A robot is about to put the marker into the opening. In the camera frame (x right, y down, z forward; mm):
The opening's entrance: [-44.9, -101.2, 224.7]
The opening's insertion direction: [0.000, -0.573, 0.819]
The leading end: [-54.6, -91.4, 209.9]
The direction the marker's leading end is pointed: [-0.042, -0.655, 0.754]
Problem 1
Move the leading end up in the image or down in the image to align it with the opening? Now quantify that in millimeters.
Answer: Down, 0.5 mm
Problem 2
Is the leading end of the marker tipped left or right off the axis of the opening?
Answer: Left
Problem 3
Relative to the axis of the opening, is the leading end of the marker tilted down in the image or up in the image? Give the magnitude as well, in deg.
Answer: Up, 6°
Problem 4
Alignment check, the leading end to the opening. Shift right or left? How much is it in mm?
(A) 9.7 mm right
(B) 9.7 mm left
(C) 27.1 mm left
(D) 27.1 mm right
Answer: A
